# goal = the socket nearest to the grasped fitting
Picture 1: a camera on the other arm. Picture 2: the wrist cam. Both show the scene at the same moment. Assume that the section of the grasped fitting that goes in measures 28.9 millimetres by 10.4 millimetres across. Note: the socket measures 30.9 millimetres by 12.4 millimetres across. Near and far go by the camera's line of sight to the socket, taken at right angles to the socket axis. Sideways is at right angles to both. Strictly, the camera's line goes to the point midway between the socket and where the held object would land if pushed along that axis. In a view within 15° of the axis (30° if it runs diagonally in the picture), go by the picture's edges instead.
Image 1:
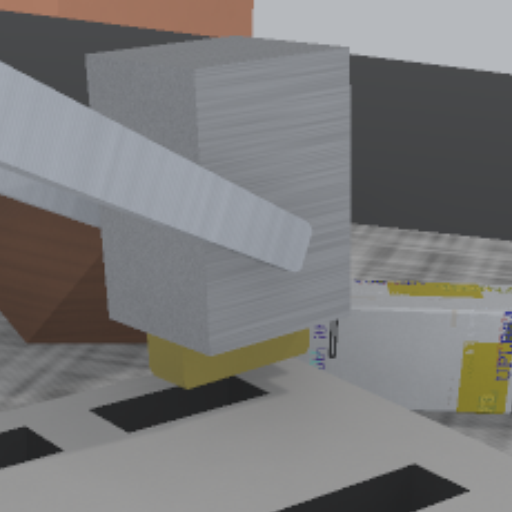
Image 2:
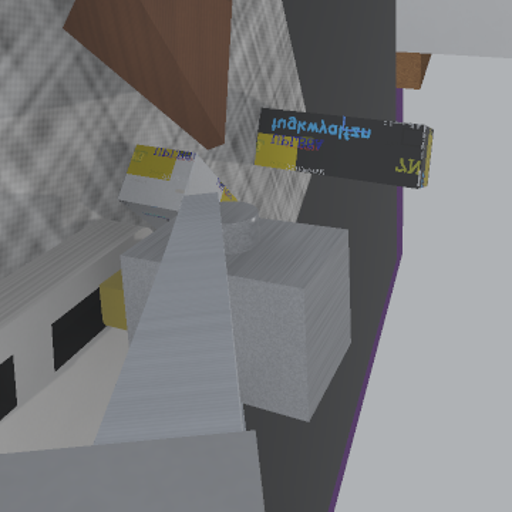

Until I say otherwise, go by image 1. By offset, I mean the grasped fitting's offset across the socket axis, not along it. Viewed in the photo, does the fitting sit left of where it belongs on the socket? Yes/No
No

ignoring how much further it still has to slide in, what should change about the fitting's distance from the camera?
make it closer

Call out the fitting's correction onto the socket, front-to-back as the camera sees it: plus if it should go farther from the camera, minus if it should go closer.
-11 mm

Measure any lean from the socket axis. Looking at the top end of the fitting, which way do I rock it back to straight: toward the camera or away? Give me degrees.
Toward the camera, 1.9°

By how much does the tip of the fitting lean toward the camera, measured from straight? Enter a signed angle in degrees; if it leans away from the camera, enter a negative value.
1.9°
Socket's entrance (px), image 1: [181, 401]
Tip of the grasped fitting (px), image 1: [231, 364]
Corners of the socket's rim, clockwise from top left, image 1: [87, 409], [228, 372], [270, 393], [128, 433]
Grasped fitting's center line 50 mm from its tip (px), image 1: [217, 74]
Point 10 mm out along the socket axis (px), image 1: [181, 347]
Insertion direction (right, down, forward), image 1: [-0.04, 0.87, 0.50]
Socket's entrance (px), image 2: [93, 315]
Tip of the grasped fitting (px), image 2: [132, 279]
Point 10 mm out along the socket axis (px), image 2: [127, 325]
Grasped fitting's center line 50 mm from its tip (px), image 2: [314, 315]
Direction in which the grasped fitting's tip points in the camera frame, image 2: [-0.88, -0.04, 0.48]
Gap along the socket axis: 3 mm
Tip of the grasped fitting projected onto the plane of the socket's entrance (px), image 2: [123, 276]
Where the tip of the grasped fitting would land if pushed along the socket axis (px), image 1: [231, 378]
